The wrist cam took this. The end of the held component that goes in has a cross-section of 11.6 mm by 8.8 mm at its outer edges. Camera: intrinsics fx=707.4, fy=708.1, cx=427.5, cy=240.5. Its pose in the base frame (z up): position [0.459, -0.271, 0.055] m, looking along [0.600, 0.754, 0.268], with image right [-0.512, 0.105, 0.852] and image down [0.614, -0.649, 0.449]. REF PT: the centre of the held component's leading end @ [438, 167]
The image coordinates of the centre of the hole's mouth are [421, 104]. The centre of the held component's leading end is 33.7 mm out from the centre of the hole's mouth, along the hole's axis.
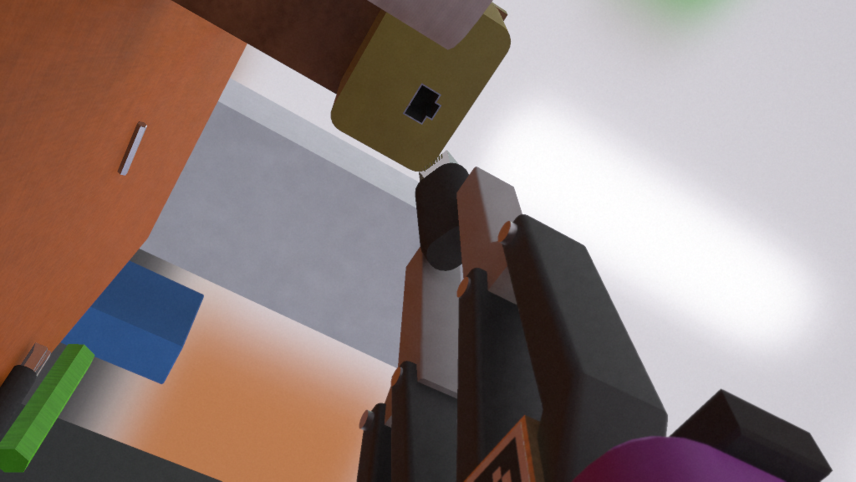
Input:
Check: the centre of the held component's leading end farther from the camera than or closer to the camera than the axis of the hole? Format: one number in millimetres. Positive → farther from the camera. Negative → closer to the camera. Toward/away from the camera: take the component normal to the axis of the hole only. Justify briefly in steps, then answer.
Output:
Tip at [438, 167], hole at [421, 104]
Gap along the axis ≈ 33.7 mm
Pushed straight in, it lands at [436, 129]
Its miss has a component of 26.3 px farther from the camera
Scale that way ≈ 2.64 px/mm
Offset = 26.3 / 2.64 = 10.0 mm
Answer: 10.0
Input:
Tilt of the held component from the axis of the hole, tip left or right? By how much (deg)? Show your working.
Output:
Tip at [438, 167]
50 mm back along its center line: [452, 240]
If it were straight, that would be at [443, 245]
The difference has a component of 9.2 px right
At about 3.81 px/mm, that's 9.2 / 3.81 = 2.4 mm
Its tail end leans asin(2.4 / 50) = 3° that way, so its tip points left
Answer: 3 deg left
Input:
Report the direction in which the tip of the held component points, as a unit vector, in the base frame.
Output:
[0.27, 0.96, -0.03]
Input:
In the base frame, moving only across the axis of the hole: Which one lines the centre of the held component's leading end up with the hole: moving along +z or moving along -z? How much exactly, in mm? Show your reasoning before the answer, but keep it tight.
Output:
Move right ≈ -5.0 mm, along [-0.54, 0.12, 0.83]
Move farther from the camera ≈ -10.0 mm, along [0.81, -0.18, 0.55]
z: -5.0 × 0.83 + -10.0 × 0.55 = -9.6 mm
Answer: 9.6 mm -z
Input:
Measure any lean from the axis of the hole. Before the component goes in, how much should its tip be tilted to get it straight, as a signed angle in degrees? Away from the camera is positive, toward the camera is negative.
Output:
-2°
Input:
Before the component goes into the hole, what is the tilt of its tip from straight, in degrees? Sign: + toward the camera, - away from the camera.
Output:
-2°
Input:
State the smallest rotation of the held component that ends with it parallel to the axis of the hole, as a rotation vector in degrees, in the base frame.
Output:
[1, 0, 3]
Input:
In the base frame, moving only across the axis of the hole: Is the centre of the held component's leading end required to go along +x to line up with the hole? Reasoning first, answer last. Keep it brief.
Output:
Move right ≈ -5.0 mm, along [-0.54, 0.12, 0.83]
Move farther from the camera ≈ -10.0 mm, along [0.81, -0.18, 0.55]
x: -5.0 × -0.54 + -10.0 × 0.81 = -5.4 mm
Answer: no
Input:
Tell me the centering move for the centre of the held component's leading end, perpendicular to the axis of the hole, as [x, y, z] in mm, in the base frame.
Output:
[-5.4, 1.2, -9.7]
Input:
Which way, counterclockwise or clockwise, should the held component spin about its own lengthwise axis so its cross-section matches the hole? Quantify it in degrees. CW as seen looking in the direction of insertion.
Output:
21 deg counterclockwise
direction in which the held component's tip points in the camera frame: [-0.06, -0.47, 0.88]
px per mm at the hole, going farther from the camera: 2.7
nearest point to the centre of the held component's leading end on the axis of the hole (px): [422, 139]
